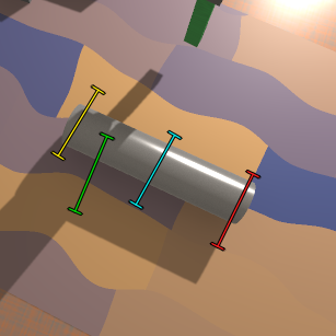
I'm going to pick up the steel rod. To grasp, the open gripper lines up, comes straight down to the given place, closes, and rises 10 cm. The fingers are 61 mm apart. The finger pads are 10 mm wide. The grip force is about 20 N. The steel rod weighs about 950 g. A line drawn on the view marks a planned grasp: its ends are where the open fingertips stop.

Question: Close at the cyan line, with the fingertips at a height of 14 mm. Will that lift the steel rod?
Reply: Yes.
